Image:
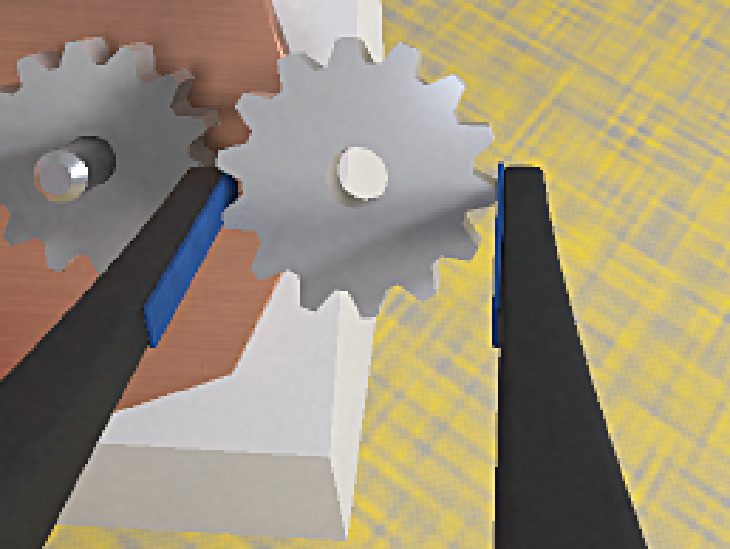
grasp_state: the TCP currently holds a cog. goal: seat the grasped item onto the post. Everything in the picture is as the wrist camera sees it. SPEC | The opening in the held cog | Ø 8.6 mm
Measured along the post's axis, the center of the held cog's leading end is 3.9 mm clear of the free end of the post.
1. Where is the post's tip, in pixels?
(55, 178)
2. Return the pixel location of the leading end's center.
(366, 170)
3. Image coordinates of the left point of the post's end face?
(39, 178)
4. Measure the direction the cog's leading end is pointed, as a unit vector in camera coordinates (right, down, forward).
[0.00, -0.01, 1.00]
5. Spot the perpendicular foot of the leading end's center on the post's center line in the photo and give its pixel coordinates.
(44, 184)
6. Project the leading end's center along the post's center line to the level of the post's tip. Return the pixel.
(369, 164)
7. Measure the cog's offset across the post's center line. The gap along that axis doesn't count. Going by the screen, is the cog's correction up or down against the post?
The correction is down on the screen.
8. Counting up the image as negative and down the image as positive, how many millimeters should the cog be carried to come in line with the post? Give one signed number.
+2 mm
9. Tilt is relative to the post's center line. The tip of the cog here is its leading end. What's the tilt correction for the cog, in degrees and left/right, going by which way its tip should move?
2° left
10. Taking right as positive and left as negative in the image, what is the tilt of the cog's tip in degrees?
2°
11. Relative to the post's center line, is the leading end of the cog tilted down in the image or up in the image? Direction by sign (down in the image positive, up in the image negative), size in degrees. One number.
6
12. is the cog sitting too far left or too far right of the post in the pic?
too far right
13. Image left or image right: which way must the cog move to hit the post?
Image left
